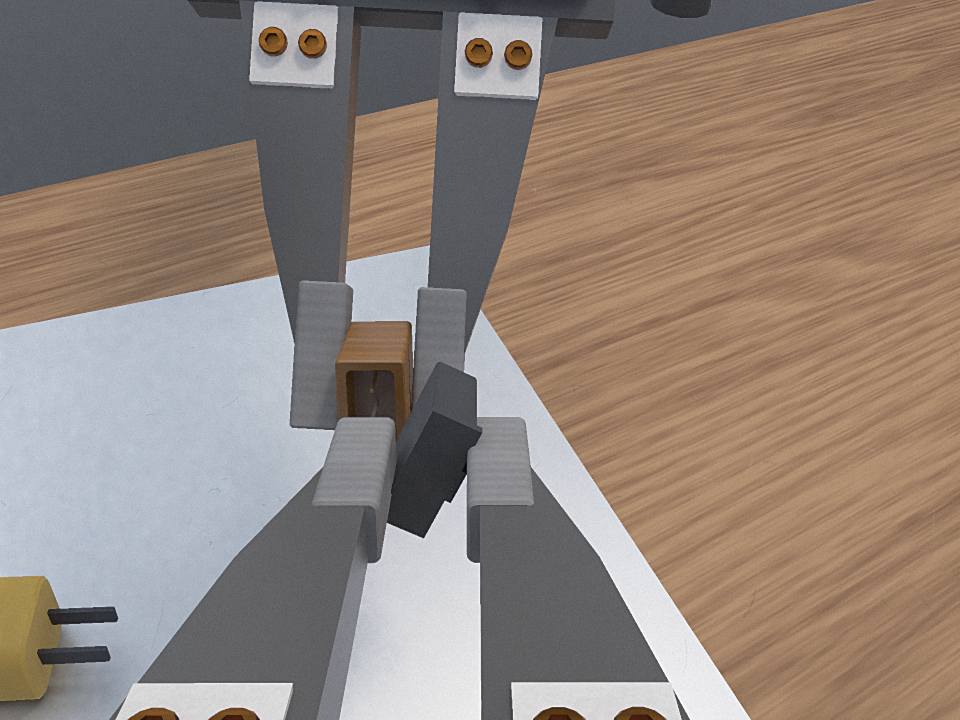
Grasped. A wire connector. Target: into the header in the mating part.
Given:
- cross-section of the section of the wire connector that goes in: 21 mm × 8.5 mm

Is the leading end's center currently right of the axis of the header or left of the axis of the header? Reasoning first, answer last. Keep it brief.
Leading end at (434, 414), header at (372, 422)
Gap along the axis ≈ 0.3 mm
Pushed straight in, it lands at (434, 413)
Its miss has a component of 59.9 px right
Scale that way ≈ 5.21 px/mm
Offset = 59.9 / 5.21 = 11.5 mm
Final answer: right
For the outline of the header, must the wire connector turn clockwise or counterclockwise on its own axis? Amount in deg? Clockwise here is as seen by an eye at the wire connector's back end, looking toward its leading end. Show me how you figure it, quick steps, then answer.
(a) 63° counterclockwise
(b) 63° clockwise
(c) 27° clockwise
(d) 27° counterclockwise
Across its leading end, its midline runs from (414, 405) to (454, 423)
Matched to the header, that would run from (412, 414) to (456, 414)
So it's rolled about 27° clockwise
Final answer: d
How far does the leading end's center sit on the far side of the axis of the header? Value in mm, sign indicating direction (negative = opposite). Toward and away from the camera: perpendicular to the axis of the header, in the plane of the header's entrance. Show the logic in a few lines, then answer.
Leading end at (434, 414), header at (372, 422)
Gap along the axis ≈ 0.3 mm
Pushed straight in, it lands at (434, 413)
Its miss has a component of 18.6 px towards the camera
Scale that way ≈ 4.71 px/mm
Offset = 18.6 / 4.71 = 3.9 mm
Final answer: -3.9
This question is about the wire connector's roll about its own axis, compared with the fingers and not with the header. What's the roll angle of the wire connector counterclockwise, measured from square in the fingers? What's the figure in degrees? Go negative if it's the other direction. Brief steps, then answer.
Across its leading end, its midline runs from (414, 405) to (454, 423)
Square in the fingers, that would run from (412, 414) to (456, 414)
So it's rolled about 27° clockwise
Final answer: -27
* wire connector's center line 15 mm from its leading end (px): (430, 450)
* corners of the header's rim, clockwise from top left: (345, 370), (394, 370), (397, 472), (351, 472)
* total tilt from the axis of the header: 0°
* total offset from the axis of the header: 12.2 mm
